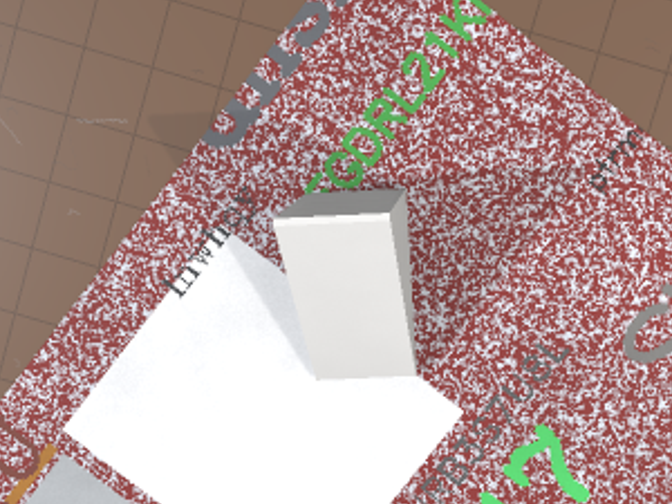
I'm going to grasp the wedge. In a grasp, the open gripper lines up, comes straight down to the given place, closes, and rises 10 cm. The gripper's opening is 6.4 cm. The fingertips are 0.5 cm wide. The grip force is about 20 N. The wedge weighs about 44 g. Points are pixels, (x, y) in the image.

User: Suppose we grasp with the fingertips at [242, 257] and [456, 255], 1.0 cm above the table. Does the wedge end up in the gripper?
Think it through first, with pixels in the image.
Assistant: Way in: clear.
The fingers overlap it by 2.8 cm from their tips.
Width at the pads: 3.0 cm
Once gripped, the pads press on it head-on.
Weight: about 44 g
Center of mass: [352, 267], 0.2 cm horizontally from the middle of where it's gripped
The pads can hold that.
Answer: Yes
